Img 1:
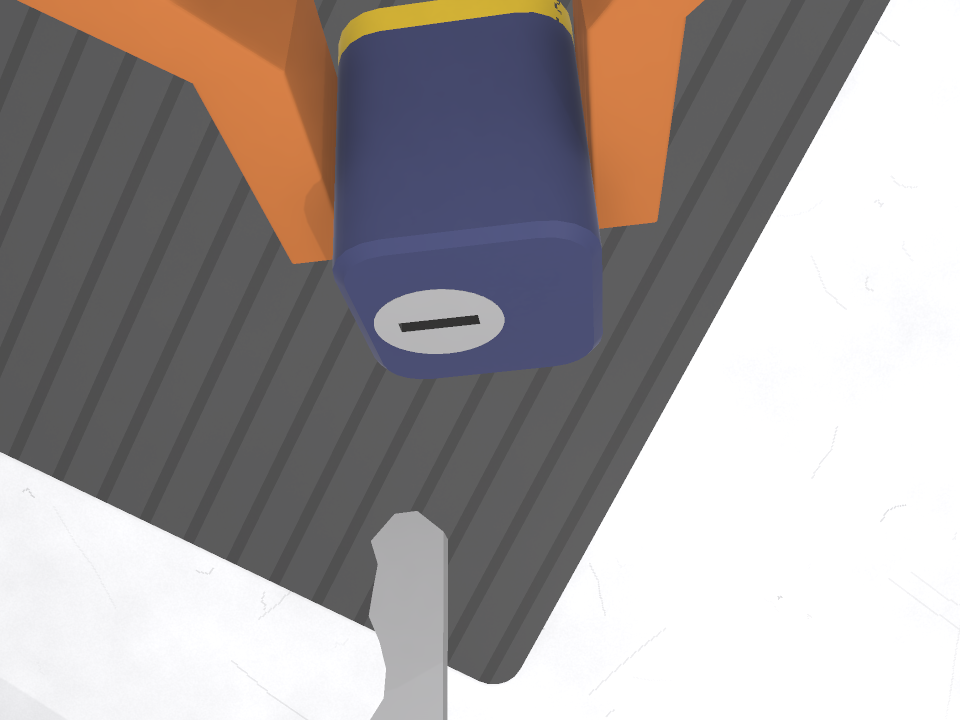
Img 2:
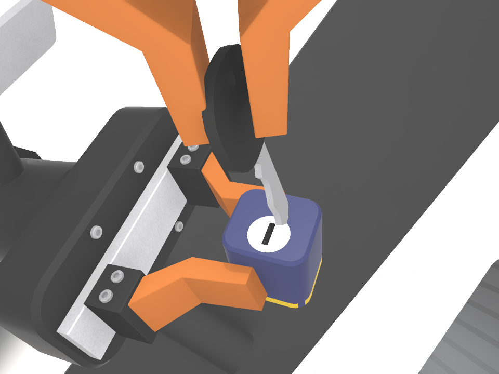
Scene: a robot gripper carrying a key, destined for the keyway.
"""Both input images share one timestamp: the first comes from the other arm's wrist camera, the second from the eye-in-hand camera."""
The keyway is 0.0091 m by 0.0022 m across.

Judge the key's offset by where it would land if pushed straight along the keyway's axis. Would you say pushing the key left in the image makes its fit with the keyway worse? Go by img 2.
No

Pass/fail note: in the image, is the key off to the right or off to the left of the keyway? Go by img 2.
Off to the right

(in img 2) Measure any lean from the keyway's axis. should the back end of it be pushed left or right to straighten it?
right

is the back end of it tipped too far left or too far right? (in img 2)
left

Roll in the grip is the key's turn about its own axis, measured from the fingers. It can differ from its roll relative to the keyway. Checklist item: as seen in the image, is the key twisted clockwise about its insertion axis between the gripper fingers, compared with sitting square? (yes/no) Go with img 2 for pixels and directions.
Yes

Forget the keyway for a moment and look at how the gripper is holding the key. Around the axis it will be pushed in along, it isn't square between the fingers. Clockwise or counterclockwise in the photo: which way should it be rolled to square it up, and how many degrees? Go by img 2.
counterclockwise, 18 degrees

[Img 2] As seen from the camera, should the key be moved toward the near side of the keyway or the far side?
far

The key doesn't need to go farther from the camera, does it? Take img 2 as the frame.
Yes, it does.

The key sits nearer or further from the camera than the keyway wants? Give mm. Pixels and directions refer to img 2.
Nearer, 9 mm.

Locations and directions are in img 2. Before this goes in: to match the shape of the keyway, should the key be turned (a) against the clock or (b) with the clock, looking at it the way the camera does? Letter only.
b

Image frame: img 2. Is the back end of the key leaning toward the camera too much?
No

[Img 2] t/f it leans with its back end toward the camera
false

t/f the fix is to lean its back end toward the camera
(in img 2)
true
